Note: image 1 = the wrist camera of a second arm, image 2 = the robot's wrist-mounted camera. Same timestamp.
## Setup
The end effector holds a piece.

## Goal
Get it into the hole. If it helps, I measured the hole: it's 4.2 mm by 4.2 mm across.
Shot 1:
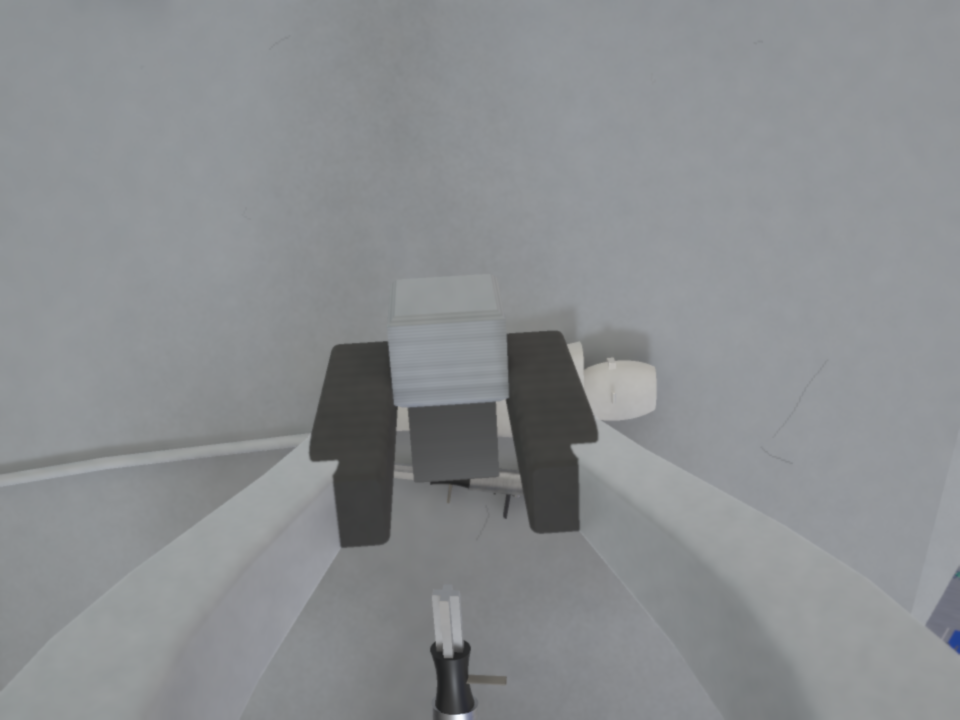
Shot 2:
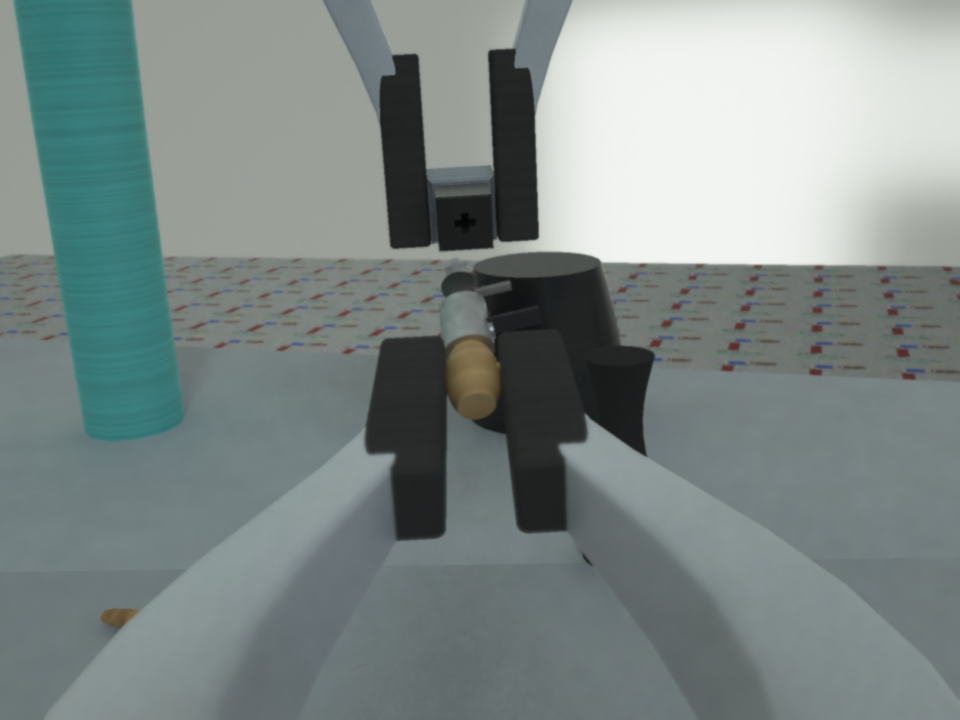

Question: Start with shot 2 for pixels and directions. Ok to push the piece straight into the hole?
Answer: Not yet. Twist the piece 10.1° clockwise, as seen from its rear end. Shift the piece 2.6 mm to the right and 2.3 mm toward the top of the picture. Then slide it straight in.

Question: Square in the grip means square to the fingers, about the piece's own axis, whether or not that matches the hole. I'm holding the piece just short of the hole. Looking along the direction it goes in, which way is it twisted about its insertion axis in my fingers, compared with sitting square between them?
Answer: Counterclockwise

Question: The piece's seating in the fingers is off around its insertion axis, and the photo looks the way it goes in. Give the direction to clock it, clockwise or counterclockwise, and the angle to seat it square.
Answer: clockwise, 10.1°
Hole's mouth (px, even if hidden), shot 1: x=455, y=459
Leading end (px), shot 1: x=445, y=592
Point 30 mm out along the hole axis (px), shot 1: x=466, y=633
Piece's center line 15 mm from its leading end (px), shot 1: x=452, y=670
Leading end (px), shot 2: x=456, y=268
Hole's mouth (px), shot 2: x=465, y=223
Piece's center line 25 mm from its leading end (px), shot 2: x=463, y=313
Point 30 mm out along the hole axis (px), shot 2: x=472, y=265
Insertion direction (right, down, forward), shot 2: [-0.06, -0.37, 0.93]
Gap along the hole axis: 23.9 mm
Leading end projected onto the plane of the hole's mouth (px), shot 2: x=452, y=235
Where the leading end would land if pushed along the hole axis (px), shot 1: x=435, y=452

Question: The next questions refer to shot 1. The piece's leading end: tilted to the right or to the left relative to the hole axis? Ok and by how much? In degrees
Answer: Left, 0.3°

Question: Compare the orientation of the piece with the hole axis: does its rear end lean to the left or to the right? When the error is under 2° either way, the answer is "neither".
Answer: neither

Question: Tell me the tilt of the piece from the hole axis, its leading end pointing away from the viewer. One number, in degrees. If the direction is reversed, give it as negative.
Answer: 0.0
